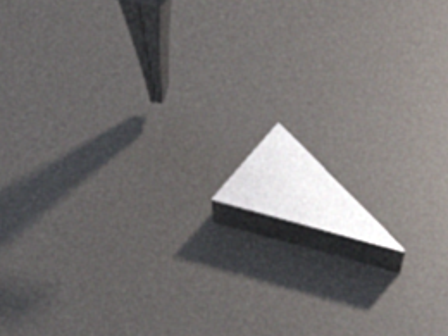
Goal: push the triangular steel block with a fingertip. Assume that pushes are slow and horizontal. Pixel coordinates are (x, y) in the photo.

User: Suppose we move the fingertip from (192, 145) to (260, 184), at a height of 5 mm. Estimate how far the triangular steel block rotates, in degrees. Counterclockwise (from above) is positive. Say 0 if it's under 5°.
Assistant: 0
